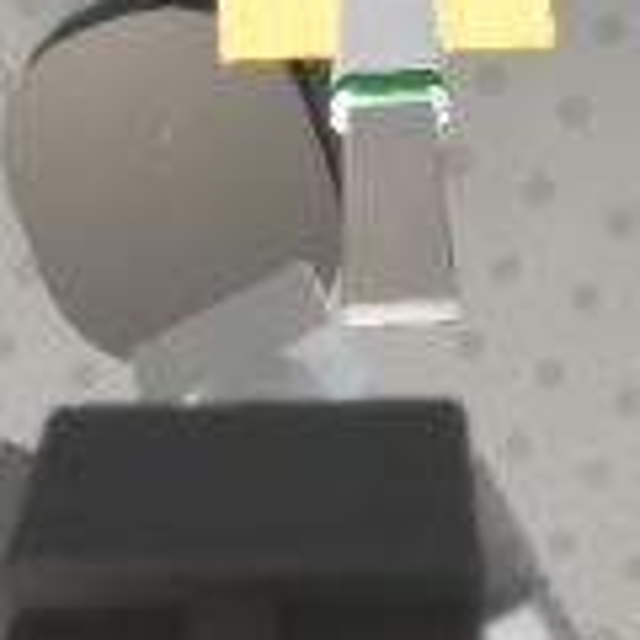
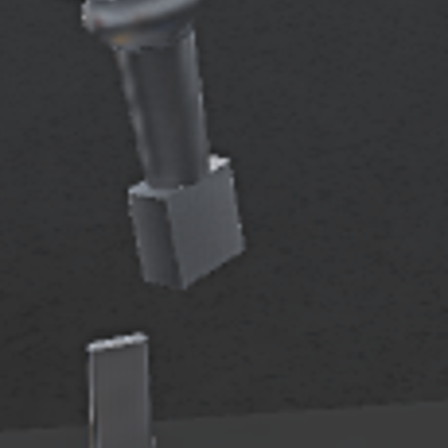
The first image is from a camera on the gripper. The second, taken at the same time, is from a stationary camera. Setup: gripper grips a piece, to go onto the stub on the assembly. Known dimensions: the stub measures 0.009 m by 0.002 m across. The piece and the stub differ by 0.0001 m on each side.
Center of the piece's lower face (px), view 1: (239, 344)
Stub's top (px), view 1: (401, 317)
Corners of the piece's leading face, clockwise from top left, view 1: (127, 349), (305, 256), (350, 339), (175, 430)
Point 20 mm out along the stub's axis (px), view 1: (406, 432)
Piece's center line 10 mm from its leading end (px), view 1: (253, 396)
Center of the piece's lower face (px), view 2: (194, 266)
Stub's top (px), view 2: (116, 340)
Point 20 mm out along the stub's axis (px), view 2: (107, 203)
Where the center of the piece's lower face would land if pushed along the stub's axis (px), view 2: (198, 330)
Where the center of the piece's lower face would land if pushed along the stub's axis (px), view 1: (246, 294)
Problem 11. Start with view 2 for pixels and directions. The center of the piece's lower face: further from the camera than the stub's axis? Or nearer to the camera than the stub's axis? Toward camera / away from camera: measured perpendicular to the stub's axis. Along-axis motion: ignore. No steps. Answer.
Further
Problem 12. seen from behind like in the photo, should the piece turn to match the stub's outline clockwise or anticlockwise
clockwise
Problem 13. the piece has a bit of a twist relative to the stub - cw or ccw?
ccw
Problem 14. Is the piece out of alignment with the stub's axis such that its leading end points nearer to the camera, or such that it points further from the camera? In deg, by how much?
Further, 6°
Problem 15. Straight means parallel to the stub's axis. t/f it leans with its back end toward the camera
true
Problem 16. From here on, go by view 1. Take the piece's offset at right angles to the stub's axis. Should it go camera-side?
No.
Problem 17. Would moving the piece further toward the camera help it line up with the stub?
No
